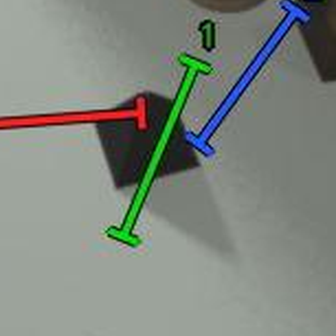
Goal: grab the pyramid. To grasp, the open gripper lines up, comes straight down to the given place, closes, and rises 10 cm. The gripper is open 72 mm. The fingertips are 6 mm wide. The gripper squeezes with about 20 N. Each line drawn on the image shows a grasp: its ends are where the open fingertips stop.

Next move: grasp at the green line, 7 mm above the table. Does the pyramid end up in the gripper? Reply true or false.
false
